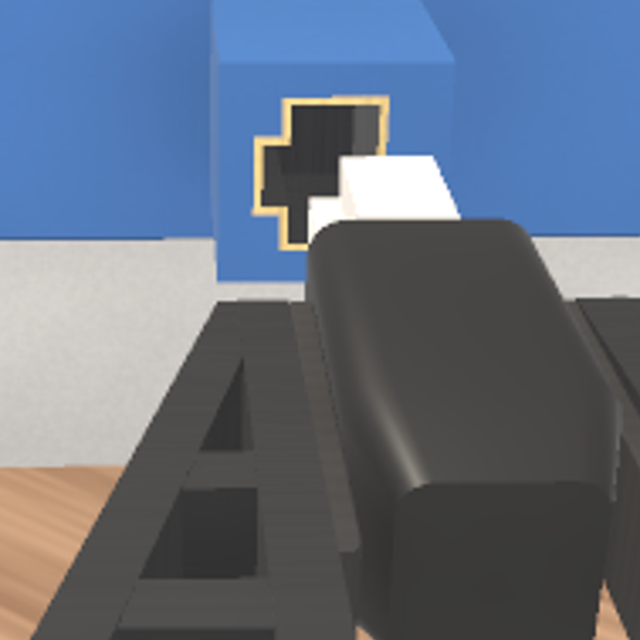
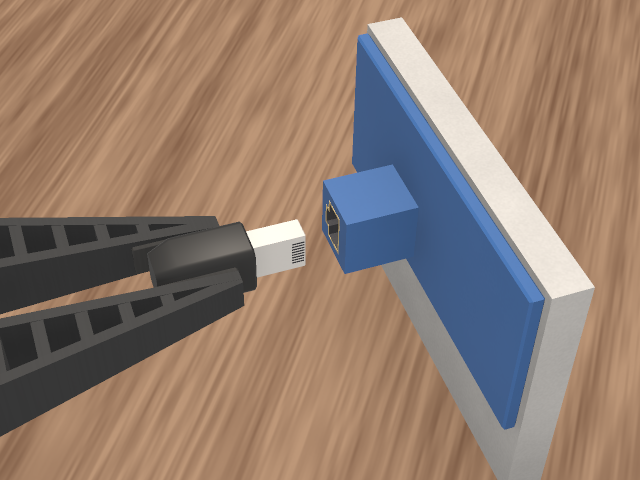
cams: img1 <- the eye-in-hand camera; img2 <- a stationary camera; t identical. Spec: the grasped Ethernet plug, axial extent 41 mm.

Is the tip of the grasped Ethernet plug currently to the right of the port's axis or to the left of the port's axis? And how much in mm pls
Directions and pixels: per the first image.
right, 2.4 mm
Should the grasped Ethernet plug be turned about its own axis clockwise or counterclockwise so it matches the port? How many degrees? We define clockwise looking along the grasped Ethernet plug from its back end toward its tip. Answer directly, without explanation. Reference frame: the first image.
0.0°
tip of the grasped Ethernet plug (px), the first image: (382, 227)
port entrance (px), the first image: (332, 175)
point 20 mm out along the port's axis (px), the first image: (363, 287)
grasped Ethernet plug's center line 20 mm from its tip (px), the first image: (425, 361)
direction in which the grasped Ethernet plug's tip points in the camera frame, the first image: [0.00, -0.41, 0.91]
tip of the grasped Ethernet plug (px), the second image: (301, 242)
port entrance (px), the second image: (333, 227)
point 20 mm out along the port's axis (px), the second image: (264, 244)
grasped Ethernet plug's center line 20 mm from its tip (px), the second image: (231, 259)
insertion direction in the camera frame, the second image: [0.94, -0.23, 0.24]
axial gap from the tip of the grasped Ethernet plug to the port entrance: 10.2 mm
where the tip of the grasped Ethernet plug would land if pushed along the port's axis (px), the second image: (336, 233)
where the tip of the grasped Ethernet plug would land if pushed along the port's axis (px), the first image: (364, 175)
